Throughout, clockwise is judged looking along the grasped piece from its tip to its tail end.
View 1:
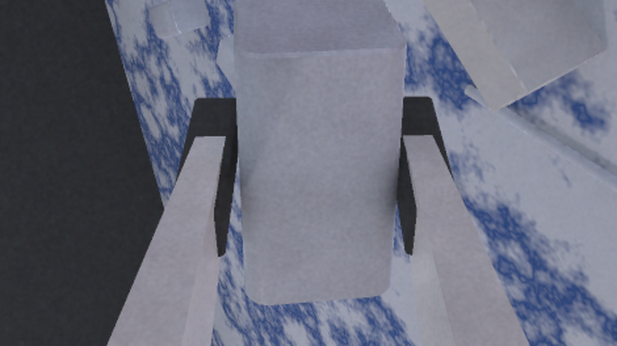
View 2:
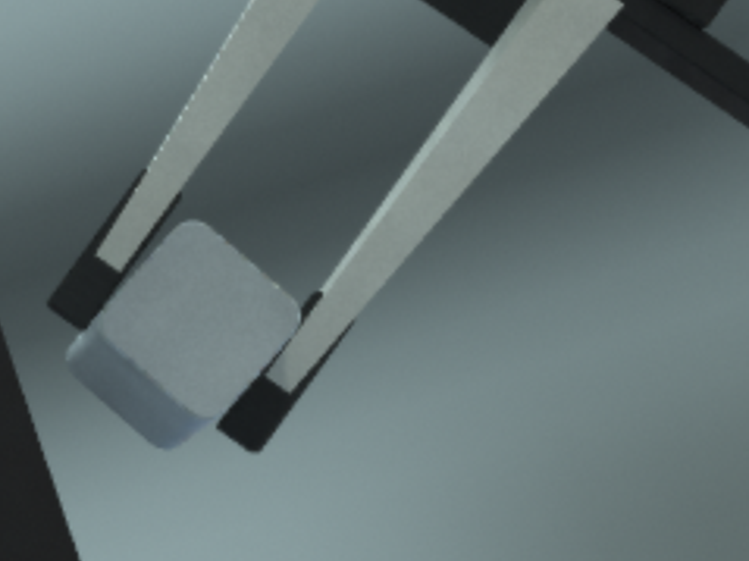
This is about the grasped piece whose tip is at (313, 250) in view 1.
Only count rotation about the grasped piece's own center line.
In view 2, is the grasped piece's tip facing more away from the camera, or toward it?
toward
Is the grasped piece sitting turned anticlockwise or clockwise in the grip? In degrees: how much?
clockwise, 6 deg
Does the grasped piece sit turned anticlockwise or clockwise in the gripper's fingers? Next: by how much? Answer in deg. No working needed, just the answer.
clockwise, 6 deg
